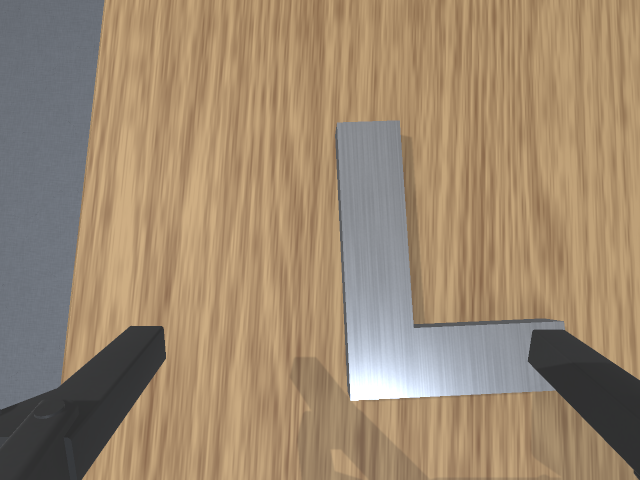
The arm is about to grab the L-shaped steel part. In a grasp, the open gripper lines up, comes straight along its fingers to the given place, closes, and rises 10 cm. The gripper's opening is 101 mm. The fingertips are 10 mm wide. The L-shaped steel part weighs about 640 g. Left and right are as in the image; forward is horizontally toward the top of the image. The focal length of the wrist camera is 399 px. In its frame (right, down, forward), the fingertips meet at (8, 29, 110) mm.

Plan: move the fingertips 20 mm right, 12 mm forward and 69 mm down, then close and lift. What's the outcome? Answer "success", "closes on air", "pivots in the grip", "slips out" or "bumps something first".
success

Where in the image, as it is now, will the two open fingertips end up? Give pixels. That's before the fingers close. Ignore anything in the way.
(266, 294) and (489, 296)

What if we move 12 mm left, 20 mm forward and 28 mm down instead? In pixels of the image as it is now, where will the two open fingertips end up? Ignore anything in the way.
(161, 273) and (448, 276)

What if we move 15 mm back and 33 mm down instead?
(197, 374) and (482, 376)

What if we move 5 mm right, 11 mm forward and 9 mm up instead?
(173, 305) and (565, 309)

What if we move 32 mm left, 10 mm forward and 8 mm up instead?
(29, 306) and (419, 310)

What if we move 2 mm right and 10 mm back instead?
(169, 380) and (538, 383)

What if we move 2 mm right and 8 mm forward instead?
(175, 313) and (536, 316)

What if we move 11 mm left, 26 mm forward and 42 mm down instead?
(178, 259) and (439, 262)
